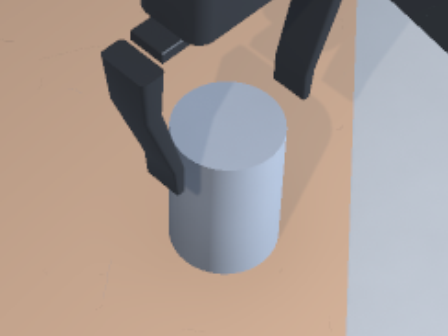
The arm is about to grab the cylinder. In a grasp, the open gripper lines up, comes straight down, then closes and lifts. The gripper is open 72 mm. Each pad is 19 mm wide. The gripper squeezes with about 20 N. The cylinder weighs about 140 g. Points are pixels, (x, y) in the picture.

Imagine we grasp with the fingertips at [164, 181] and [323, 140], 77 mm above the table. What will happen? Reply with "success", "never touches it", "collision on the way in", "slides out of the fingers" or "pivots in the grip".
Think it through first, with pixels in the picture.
Way in: clear.
Between the pads: nothing. They close 2 mm short of it.
Answer: never touches it
